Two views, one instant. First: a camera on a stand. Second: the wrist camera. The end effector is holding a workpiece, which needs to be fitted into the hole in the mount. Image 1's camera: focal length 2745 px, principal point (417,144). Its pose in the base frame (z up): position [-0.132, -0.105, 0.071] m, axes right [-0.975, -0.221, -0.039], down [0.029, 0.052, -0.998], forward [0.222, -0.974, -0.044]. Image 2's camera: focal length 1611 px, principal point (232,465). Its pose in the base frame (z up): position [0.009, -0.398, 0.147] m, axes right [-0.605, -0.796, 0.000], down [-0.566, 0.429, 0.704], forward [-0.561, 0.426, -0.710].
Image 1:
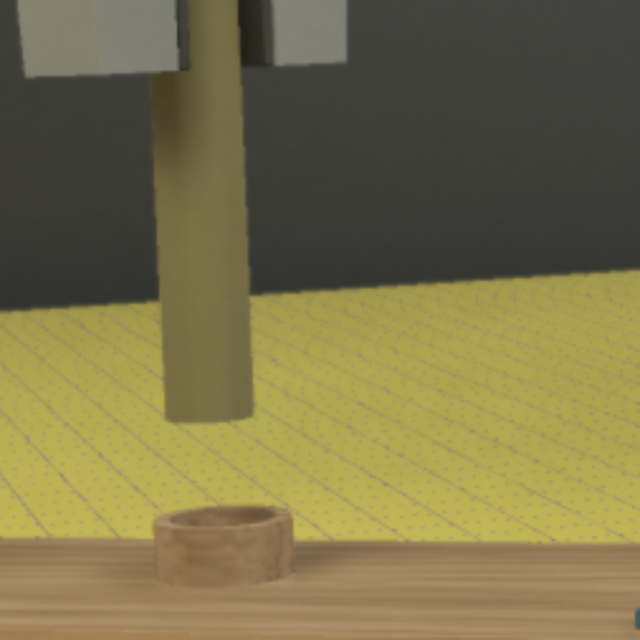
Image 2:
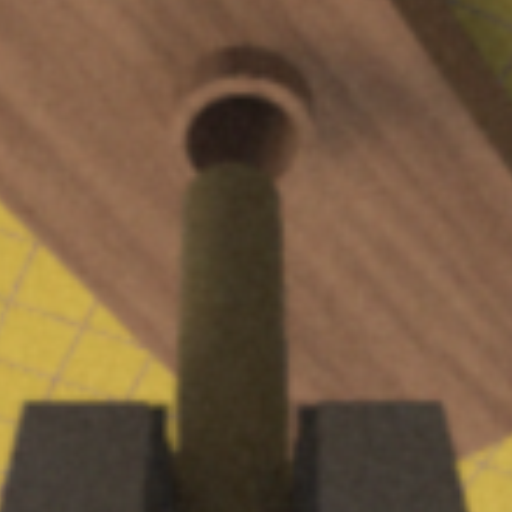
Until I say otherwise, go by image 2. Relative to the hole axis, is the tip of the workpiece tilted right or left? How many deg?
0°
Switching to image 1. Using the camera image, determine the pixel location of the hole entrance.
(222,517)
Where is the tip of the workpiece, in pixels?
(209,417)
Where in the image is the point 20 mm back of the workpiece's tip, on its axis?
(200,204)
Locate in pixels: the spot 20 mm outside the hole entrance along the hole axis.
(213,305)
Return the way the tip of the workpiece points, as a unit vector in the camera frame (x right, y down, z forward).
[0.04, 1.00, 0.04]
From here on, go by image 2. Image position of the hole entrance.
(241,142)
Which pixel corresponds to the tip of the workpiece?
(232,204)
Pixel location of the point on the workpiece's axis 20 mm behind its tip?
(232,360)
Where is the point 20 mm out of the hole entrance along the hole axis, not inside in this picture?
(242,284)
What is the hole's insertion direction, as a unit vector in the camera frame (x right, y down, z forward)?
[0.00, -0.70, 0.71]
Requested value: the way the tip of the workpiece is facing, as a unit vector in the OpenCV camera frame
[0.00, -0.70, 0.71]
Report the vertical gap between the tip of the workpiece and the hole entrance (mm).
9.5
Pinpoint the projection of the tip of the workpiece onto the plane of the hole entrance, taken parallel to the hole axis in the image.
(232,140)
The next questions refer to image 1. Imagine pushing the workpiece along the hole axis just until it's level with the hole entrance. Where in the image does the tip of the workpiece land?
(214,518)
